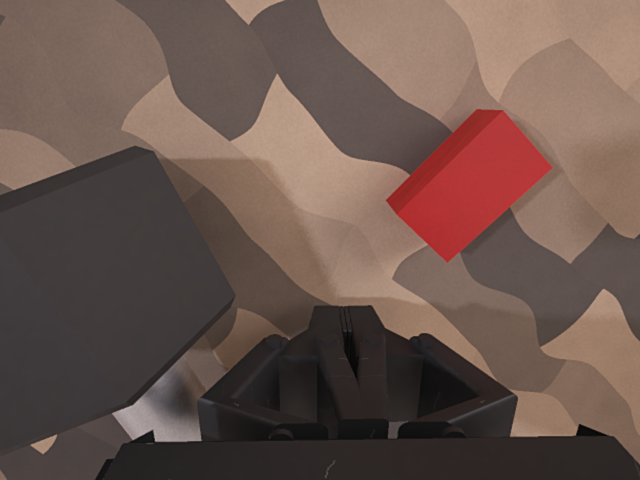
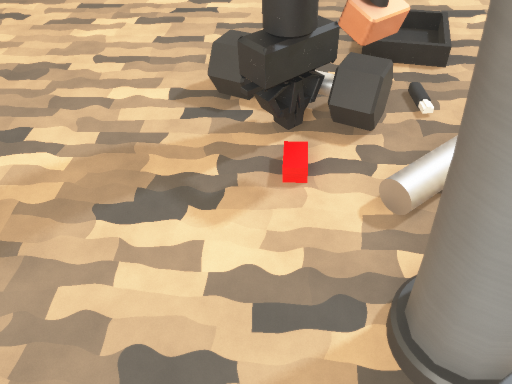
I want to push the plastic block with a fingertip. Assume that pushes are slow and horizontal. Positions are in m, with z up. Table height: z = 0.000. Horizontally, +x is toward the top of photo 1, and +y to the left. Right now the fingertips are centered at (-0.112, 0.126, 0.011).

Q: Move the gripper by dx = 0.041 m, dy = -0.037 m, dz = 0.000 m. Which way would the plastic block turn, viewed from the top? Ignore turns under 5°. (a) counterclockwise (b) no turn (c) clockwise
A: a
